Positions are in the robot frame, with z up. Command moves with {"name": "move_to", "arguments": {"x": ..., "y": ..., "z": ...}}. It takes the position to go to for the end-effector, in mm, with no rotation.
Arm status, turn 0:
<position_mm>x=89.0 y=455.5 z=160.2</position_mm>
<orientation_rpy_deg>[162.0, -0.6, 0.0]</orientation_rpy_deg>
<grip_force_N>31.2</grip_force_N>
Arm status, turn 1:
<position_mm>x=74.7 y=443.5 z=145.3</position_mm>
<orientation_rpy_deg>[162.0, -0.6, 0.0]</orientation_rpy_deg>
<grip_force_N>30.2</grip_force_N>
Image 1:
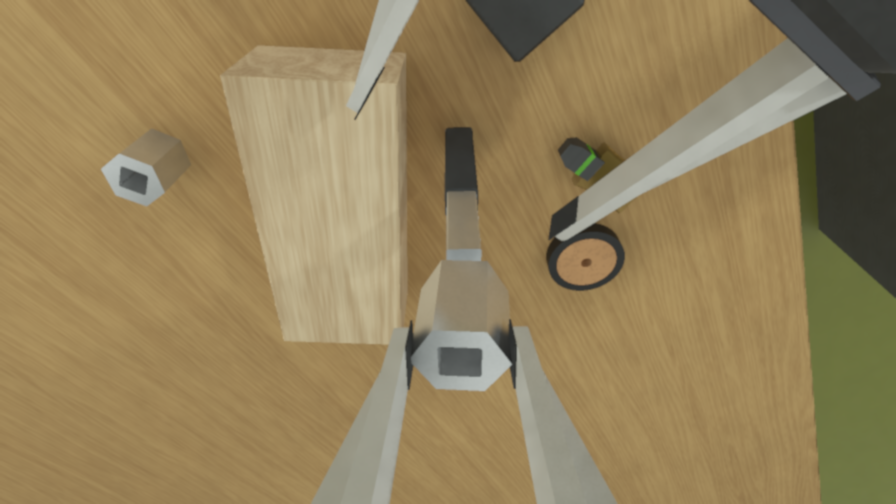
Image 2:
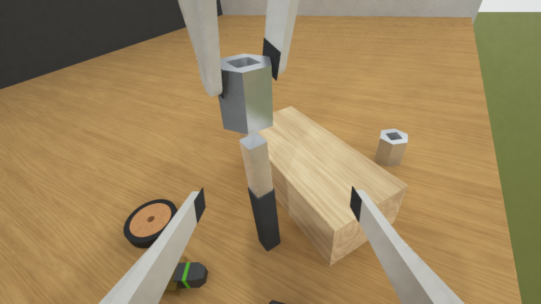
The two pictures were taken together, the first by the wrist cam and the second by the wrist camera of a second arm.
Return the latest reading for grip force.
30.2 N

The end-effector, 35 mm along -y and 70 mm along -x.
{"name": "move_to", "arguments": {"x": 4.7, "y": 408.5, "z": 145.3}}
